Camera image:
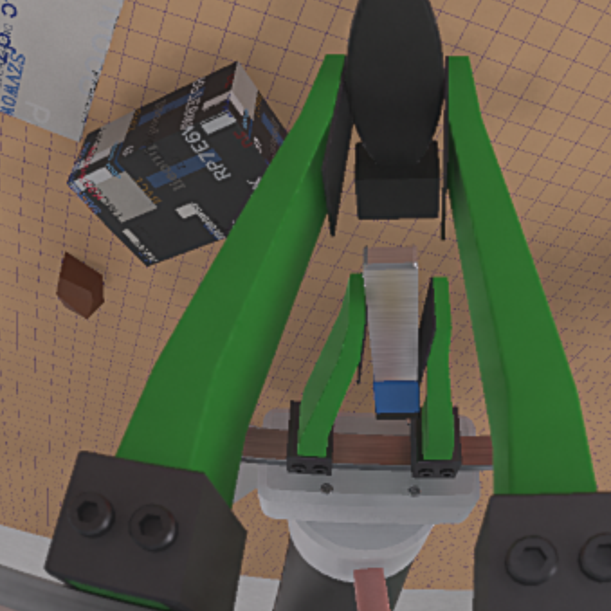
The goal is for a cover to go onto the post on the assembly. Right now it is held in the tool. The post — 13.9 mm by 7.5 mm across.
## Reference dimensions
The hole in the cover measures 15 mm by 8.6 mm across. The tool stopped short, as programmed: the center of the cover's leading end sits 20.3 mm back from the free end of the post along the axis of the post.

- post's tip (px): (390, 255)
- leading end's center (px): (397, 200)
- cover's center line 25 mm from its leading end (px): (396, 118)
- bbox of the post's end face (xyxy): [363, 243, 417, 267]
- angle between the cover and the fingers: 90 deg
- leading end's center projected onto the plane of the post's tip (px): (399, 255)
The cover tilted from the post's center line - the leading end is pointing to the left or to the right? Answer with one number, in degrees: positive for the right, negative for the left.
-1
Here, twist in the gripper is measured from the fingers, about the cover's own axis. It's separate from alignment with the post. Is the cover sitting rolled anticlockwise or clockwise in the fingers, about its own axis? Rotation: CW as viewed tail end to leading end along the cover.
anticlockwise
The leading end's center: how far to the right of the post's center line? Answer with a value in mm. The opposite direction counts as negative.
2.4
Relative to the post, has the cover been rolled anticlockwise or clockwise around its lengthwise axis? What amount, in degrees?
0 deg
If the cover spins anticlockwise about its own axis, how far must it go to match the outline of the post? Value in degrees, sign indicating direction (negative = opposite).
0
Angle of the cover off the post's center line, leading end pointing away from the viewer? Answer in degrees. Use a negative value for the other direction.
0
